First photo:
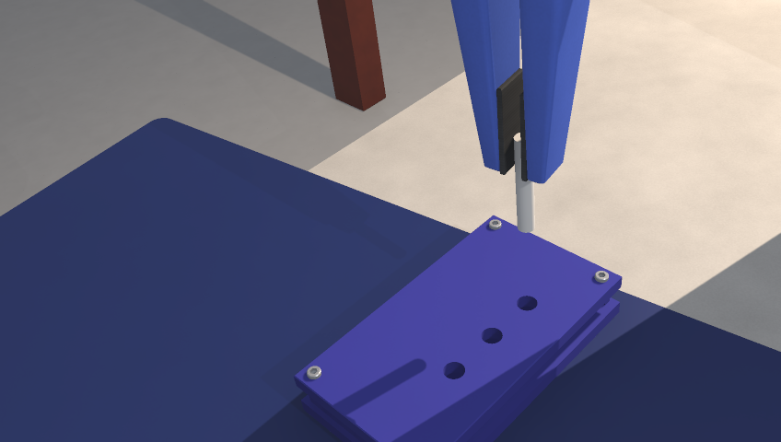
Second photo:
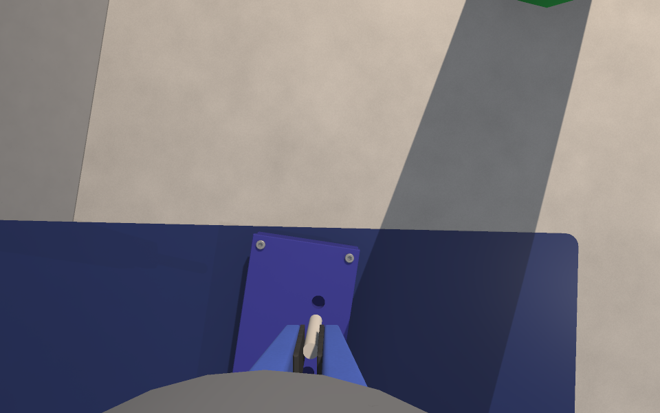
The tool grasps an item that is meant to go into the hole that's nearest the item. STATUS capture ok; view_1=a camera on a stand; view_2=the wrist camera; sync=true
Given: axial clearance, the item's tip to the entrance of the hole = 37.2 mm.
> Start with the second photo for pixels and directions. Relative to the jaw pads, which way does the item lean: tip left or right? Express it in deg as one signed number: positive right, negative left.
1
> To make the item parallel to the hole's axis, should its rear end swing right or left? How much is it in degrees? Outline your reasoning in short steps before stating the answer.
Tip at (315, 320)
30 mm back along its center line: (311, 343)
If it were straight, that would be at (312, 343)
The difference has a component of 0.9 px left
At about 2.49 px/mm, that's 0.9 / 2.49 = 0.4 mm
Its rear end leans asin(0.4 / 30) = 1° that way, so its tip points right
=> 1° right
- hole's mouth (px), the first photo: (527, 303)
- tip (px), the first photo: (526, 227)
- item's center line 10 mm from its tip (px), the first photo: (525, 204)
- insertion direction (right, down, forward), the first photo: [0.13, 0.77, 0.63]
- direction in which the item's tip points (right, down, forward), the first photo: [0.14, 0.77, 0.62]
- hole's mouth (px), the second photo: (318, 302)
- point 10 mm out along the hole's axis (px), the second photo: (317, 306)
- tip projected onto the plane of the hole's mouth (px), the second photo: (318, 301)
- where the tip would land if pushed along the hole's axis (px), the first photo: (527, 302)
